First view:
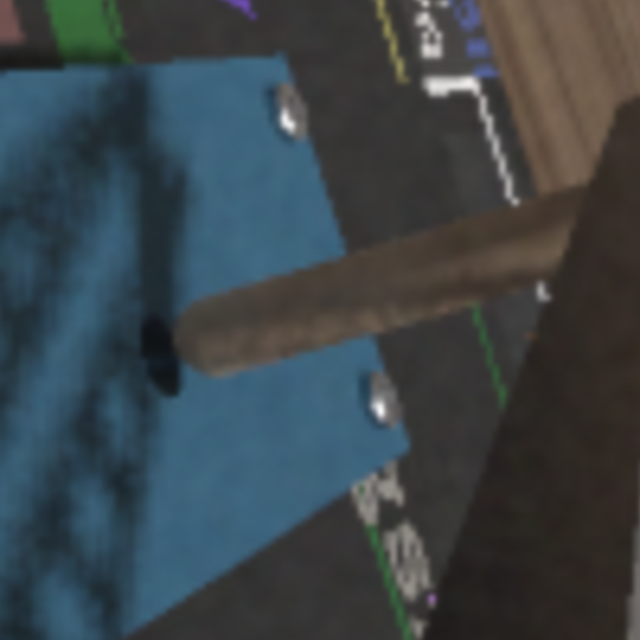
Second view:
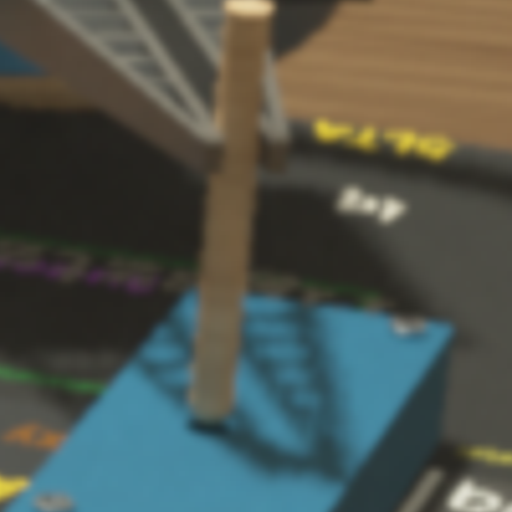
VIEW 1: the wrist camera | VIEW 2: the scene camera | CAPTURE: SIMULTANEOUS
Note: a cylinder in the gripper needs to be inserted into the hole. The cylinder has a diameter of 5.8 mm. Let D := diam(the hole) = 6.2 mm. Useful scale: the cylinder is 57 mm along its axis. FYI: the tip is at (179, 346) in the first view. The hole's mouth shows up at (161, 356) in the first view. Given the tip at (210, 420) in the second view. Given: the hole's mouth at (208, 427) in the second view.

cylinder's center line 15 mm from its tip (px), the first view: (365, 292)
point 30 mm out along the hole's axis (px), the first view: (545, 244)
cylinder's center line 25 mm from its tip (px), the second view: (226, 241)
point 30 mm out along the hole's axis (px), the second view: (228, 212)
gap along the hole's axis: 1.3 mm
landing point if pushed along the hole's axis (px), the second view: (209, 429)
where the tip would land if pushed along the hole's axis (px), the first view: (164, 350)
